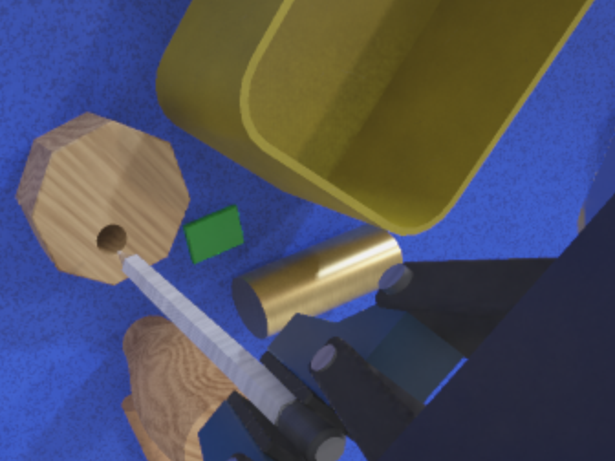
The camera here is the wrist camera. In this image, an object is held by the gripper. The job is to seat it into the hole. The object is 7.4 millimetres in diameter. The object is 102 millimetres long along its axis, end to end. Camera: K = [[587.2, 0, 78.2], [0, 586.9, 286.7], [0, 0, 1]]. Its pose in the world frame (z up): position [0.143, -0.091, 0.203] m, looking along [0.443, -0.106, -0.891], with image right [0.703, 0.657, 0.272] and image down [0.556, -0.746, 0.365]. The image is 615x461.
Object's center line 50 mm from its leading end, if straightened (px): (188, 317)

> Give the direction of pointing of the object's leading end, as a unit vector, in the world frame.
[0.00, 0.00, -1.00]
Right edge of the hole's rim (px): (127, 238)
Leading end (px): (118, 252)
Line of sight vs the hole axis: 26 degrees
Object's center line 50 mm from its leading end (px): (188, 317)
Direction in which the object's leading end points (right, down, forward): [-0.27, -0.36, 0.89]
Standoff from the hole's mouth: 10.4 mm

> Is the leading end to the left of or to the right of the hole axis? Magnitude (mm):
Left, 1.2 mm

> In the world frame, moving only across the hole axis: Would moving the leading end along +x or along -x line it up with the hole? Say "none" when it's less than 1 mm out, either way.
none
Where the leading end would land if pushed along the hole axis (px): (108, 242)
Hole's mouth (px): (111, 239)
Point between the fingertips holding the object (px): (267, 390)

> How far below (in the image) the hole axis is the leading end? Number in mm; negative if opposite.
0.9

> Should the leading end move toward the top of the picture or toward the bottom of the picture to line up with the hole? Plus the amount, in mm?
Up, 0.9 mm
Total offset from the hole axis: 1.5 mm
